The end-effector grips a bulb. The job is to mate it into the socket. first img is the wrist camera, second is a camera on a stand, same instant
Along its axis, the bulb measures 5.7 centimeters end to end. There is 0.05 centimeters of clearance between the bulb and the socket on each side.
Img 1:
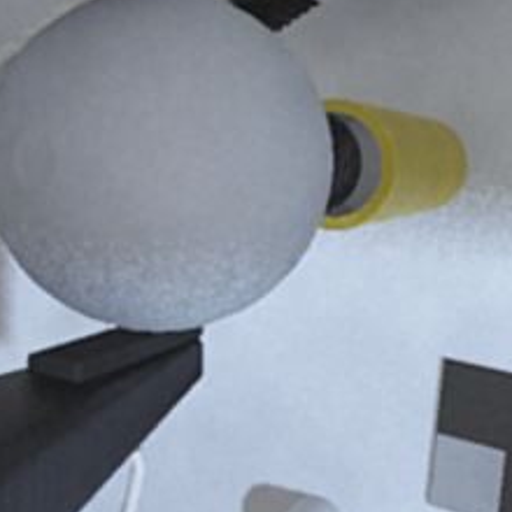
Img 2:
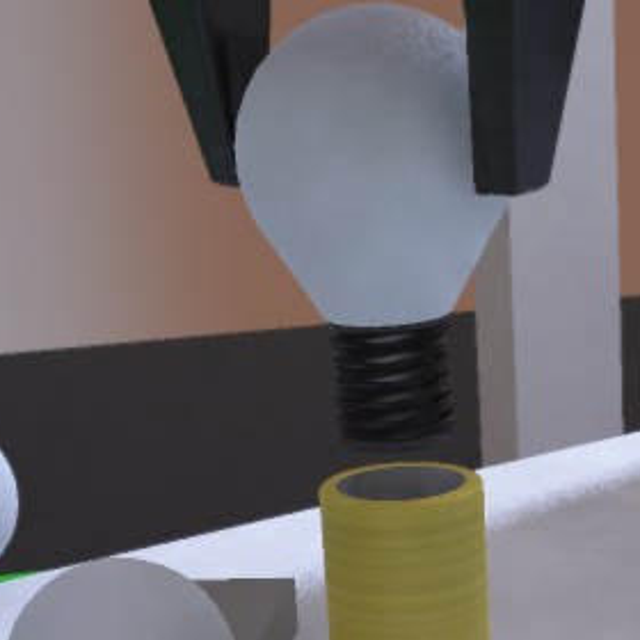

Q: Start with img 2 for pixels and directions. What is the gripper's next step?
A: It's lined up and straight, so slide it straight in.
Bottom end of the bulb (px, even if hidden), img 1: (316, 162)
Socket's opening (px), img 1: (332, 164)
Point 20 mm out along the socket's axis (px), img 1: (277, 164)
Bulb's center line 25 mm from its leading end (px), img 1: (232, 162)
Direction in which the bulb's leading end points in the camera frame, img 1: [0.42, -0.03, 0.91]
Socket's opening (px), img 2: (401, 482)
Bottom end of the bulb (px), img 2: (396, 436)
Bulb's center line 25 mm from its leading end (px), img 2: (383, 253)
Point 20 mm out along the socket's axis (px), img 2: (393, 338)
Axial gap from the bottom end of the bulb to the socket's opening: 6 mm
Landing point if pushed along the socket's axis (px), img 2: (398, 482)
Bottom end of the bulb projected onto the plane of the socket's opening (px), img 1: (331, 162)
